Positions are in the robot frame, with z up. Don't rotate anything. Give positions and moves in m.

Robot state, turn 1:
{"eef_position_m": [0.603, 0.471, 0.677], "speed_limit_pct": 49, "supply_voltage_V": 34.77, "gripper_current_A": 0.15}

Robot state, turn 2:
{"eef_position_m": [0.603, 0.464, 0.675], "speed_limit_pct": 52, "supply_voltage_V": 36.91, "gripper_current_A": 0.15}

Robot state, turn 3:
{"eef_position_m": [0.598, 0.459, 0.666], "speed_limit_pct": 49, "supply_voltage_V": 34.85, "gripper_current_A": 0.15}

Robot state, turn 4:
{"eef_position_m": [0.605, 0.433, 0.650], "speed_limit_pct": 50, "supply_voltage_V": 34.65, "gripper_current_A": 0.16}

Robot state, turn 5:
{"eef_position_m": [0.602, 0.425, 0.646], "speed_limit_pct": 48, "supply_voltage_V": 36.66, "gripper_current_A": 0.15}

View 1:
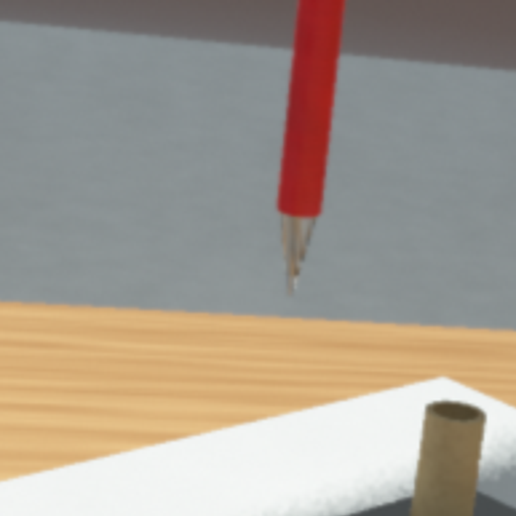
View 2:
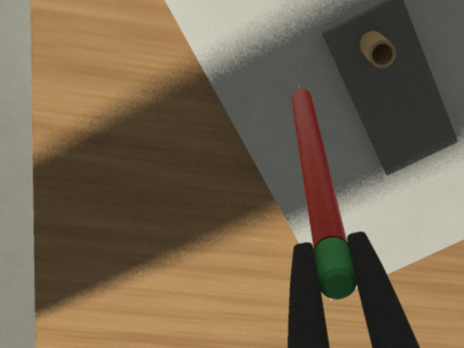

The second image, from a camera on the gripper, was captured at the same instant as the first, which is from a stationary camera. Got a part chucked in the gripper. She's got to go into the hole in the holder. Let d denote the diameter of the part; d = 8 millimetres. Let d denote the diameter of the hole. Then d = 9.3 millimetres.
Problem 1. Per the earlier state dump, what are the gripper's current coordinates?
[0.602, 0.425, 0.646]

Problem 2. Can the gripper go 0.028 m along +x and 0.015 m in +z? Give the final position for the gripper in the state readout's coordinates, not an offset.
[0.630, 0.425, 0.661]
